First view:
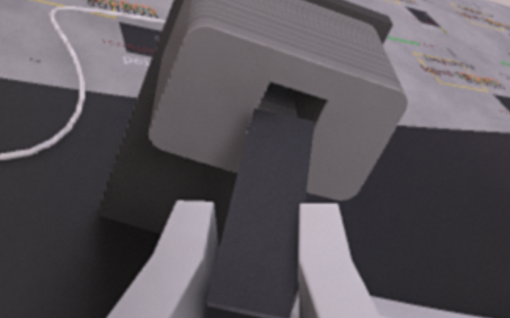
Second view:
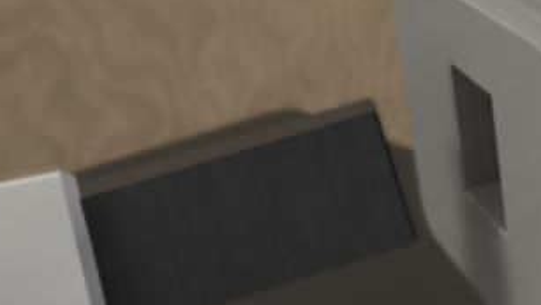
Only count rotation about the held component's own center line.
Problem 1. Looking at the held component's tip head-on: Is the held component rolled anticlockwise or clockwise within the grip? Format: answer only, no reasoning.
Anticlockwise
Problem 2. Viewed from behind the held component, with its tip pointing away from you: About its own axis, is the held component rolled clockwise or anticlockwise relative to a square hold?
Clockwise
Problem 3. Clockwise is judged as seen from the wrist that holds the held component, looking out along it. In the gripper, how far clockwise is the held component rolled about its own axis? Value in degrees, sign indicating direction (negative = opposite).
12
